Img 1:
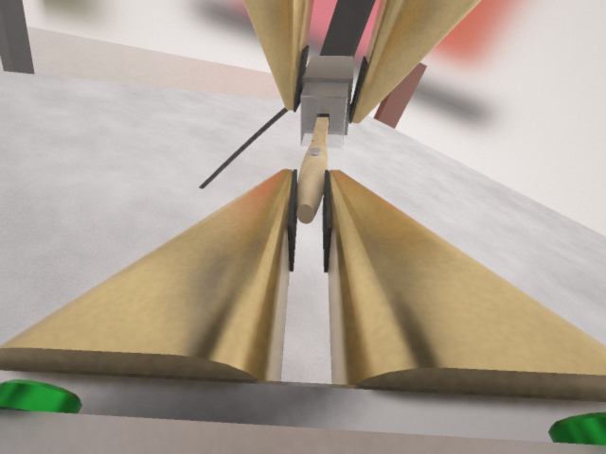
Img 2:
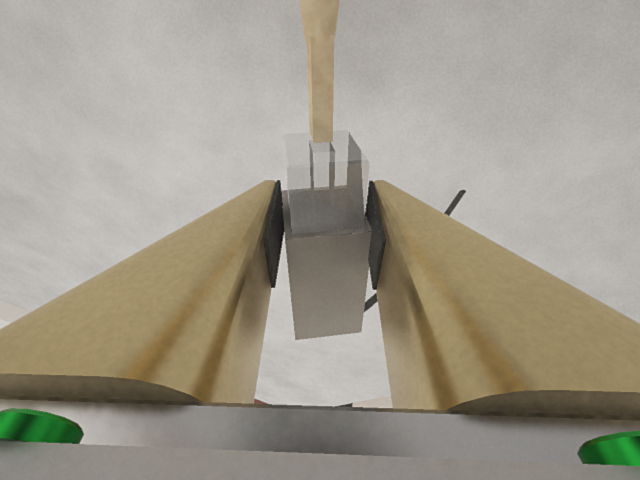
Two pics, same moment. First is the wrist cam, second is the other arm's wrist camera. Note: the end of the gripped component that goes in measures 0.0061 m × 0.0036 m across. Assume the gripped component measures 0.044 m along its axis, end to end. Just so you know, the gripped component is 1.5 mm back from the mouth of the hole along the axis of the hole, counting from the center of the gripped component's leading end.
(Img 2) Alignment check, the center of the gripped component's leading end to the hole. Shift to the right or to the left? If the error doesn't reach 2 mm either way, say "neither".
neither
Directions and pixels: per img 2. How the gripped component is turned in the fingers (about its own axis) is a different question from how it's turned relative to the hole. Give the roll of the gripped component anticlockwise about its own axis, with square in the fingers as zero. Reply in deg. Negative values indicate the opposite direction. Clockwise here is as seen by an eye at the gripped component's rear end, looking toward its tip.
0.0
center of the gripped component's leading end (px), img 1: (322,126)
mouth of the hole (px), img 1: (322,123)
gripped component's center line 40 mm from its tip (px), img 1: (307,203)
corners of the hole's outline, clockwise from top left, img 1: (316,113), (329,113), (328,134), (315,133)
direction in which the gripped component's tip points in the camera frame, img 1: [0.15, -0.66, 0.73]
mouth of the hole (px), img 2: (321,145)
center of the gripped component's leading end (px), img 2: (320,137)
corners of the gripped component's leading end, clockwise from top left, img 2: (309,132), (327,131), (332,142), (313,143)
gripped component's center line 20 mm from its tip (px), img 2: (319,3)
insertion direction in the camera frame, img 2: [0.03, 0.80, 0.60]
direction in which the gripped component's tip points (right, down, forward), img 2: [0.03, 0.80, 0.60]
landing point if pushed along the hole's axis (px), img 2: (320,145)
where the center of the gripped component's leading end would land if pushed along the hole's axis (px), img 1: (323,124)
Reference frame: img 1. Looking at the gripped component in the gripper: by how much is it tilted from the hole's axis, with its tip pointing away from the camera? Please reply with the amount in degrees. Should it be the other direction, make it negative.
-0.3
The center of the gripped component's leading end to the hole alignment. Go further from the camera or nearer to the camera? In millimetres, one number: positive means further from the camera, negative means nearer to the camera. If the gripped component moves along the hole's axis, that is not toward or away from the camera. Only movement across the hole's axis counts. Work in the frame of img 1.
0
